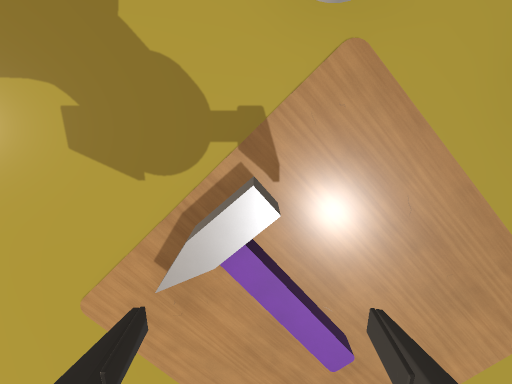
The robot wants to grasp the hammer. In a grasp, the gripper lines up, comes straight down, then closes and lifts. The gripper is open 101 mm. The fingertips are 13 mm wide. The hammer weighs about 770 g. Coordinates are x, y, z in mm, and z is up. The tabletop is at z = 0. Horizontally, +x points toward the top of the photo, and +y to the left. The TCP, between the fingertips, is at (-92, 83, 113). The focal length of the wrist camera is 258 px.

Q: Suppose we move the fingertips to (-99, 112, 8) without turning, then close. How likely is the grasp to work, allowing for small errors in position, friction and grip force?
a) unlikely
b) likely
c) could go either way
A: c
